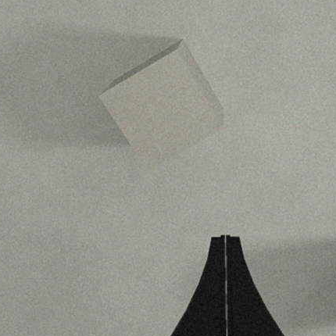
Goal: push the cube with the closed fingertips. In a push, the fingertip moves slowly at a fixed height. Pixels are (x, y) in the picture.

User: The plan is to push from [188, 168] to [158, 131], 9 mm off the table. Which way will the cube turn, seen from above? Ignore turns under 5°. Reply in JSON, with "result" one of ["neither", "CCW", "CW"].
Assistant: {"result": "CW"}
